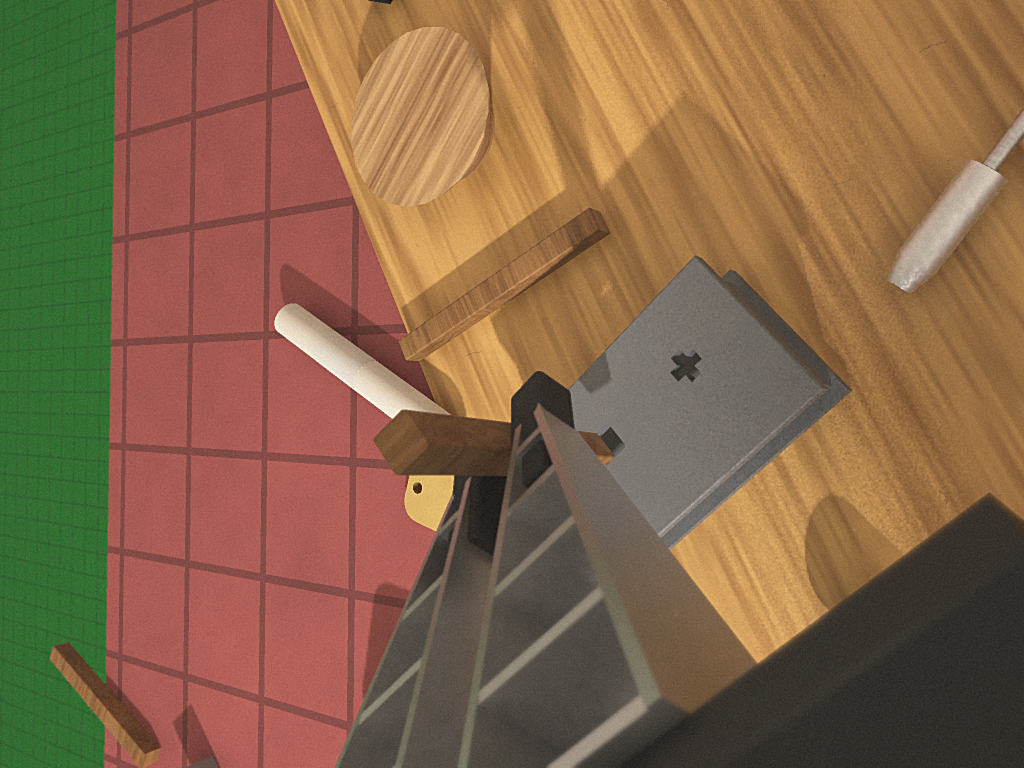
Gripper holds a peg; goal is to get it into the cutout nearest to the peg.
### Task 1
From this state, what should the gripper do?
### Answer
Tilt the peg's rear end 4° toward the bottom of the picture and 6° further from the camera, pivoting on its tip. Move the peg 2 mm toward the top of the picture and 3 mm further from the camera. Then push it straight in.
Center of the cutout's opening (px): (606, 444)
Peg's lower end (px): (593, 454)
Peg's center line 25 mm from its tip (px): (549, 451)
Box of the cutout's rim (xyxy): [586, 422, 626, 466]
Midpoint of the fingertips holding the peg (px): (512, 426)
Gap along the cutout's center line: 12 mm
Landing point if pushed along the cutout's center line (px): (615, 451)
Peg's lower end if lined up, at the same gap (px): (583, 446)
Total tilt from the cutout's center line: 7°
